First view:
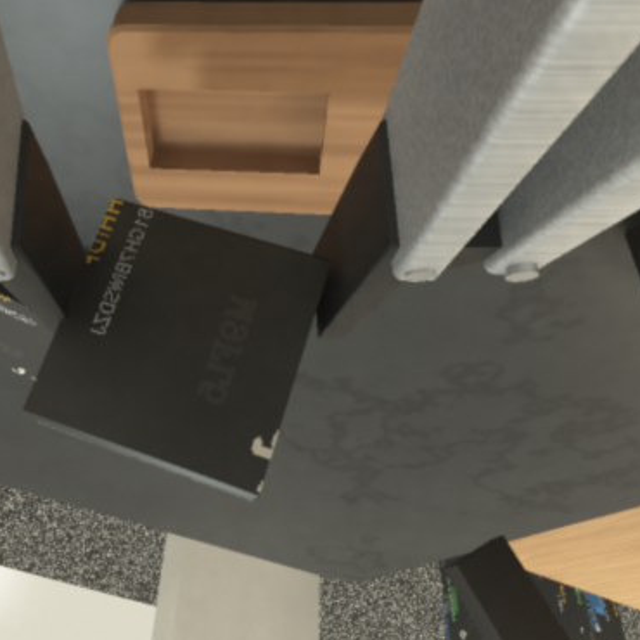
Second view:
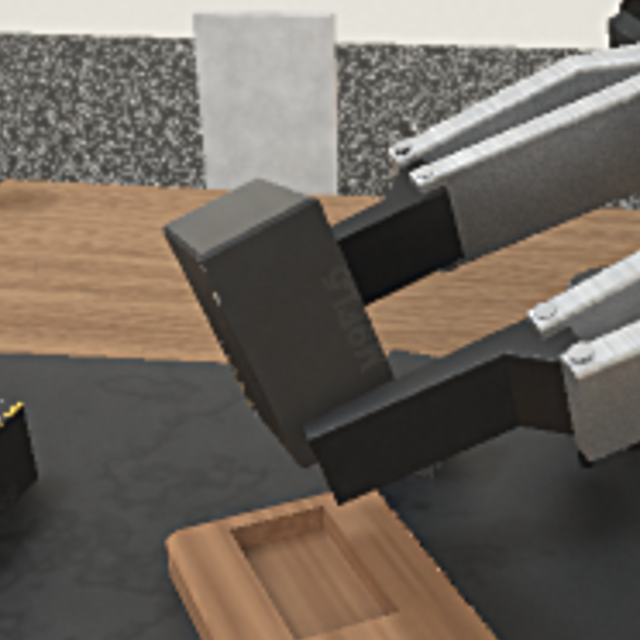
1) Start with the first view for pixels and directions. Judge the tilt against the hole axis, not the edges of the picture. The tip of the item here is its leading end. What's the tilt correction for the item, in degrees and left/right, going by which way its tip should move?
11° left
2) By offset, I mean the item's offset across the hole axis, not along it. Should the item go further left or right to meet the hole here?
left
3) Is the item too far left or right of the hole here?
right
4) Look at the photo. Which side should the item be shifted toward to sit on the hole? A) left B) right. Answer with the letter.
A
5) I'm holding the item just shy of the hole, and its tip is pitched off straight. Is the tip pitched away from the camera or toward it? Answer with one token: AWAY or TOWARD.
TOWARD
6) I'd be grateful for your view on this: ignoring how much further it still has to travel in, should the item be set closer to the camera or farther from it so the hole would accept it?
farther
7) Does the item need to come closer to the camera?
No.
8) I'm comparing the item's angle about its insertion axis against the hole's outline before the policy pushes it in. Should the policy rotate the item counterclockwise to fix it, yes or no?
Yes.
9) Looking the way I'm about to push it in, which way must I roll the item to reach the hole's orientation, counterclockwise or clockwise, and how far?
Counterclockwise, 3°.
